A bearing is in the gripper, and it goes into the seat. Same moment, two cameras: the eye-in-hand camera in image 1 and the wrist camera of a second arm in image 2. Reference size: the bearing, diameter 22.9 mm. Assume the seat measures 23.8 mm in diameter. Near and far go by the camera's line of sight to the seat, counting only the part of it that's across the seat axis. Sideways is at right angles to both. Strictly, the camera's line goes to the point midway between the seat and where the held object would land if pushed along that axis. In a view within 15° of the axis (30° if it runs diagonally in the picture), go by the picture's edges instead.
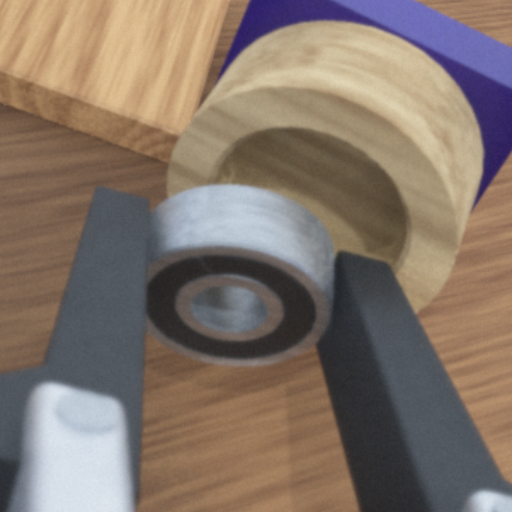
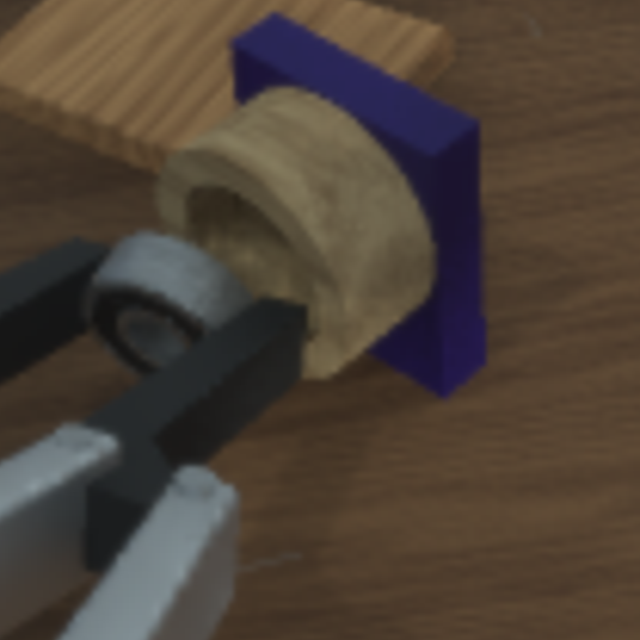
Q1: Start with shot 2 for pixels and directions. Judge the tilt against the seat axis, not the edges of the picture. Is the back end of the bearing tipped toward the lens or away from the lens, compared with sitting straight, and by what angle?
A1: Toward the lens, 6°
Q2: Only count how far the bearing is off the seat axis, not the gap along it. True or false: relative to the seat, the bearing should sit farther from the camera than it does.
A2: False
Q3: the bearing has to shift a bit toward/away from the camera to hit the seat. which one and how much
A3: toward, 6 mm
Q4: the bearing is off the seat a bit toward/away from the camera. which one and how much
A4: away, 6 mm
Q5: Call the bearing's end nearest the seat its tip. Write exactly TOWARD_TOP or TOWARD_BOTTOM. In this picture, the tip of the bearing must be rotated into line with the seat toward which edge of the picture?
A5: TOWARD_BOTTOM
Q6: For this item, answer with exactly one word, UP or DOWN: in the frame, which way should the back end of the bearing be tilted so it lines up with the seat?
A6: UP
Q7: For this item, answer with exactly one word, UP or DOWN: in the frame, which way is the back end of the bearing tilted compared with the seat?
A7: DOWN
